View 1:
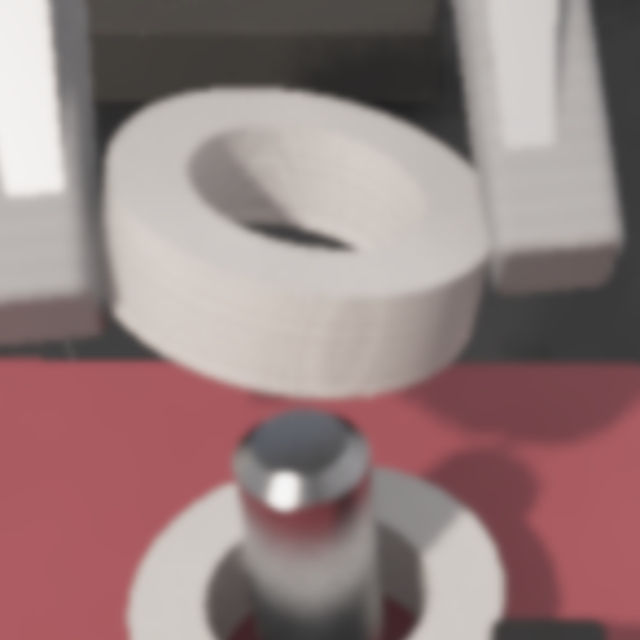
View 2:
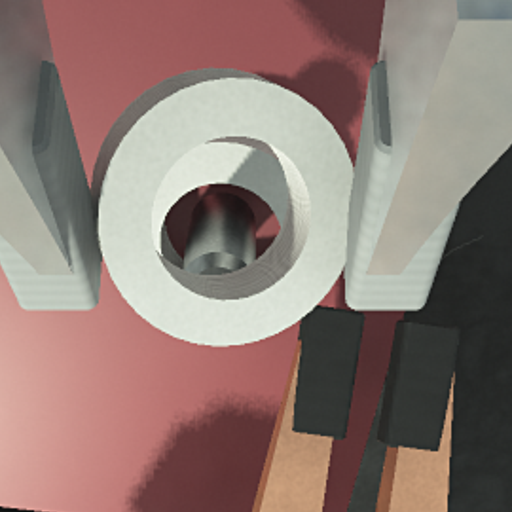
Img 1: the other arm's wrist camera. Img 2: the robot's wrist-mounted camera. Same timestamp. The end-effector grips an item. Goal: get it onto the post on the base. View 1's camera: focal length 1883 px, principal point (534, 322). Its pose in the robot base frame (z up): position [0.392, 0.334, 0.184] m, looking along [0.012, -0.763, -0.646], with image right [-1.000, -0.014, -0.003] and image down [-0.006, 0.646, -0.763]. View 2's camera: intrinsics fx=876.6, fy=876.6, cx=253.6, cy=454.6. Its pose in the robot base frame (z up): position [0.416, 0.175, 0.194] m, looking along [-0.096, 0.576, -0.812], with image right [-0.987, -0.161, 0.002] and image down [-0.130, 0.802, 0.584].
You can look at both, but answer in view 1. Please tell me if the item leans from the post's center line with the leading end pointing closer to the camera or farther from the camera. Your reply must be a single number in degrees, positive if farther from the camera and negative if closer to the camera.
-5

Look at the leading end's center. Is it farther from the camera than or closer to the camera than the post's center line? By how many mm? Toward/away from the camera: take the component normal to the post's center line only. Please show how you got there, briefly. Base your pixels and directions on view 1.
View 1: leading end at (287, 284), post at (299, 442)
View 2: leading end at (215, 201), post at (217, 292)
Let g be the gap along the axis, d the offset away from view 1's camera, and s the offset to the right in view 1
s ≈ 0.5 mm
In view 1 it looks 13.0 mm out along the axis: 0.73 g + 0.69 d = 13.0
In view 2 it looks -11.3 mm out along the axis: 0.43 g - 0.9 d - 0.1 s = -11.3
Solving: g = 4.1 mm, d = 14.5 mm
Final answer: 14.5 mm farther

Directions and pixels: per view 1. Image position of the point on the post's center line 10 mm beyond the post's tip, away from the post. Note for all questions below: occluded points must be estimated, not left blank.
(288, 345)

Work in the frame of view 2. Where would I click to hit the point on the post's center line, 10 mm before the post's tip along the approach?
(215, 325)

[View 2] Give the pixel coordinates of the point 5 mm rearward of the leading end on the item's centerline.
(223, 211)

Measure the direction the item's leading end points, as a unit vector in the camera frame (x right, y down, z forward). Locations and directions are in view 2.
[-0.25, -0.49, 0.83]

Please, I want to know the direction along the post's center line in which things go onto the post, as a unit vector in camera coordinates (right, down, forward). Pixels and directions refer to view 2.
[0.00, -0.58, 0.81]

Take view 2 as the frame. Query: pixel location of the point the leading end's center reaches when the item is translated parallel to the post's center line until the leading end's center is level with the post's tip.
(216, 190)

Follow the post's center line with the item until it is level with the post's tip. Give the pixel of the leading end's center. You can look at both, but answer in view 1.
(292, 323)

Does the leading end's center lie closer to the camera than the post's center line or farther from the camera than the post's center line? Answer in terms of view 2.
closer

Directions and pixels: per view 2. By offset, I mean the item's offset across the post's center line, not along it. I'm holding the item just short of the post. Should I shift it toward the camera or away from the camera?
I should shift it away from the camera.
